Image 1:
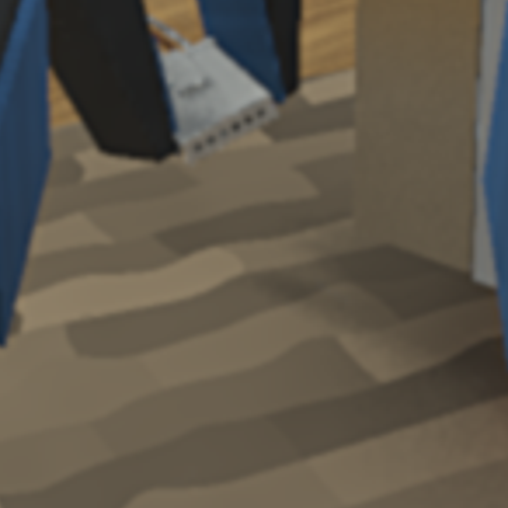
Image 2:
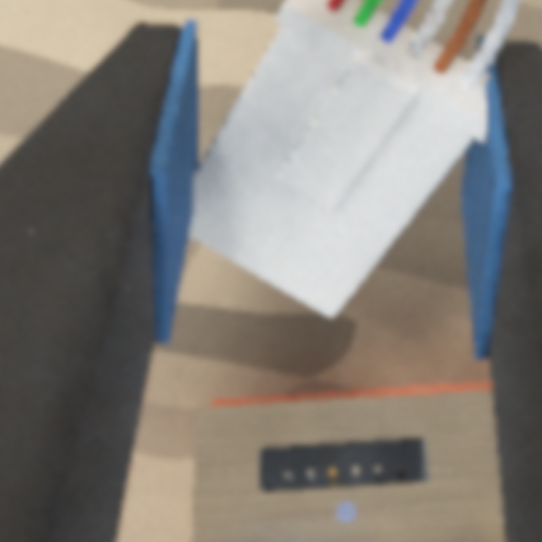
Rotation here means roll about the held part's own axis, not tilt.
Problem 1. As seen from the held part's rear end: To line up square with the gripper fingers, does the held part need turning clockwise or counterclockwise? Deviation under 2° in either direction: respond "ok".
Counterclockwise
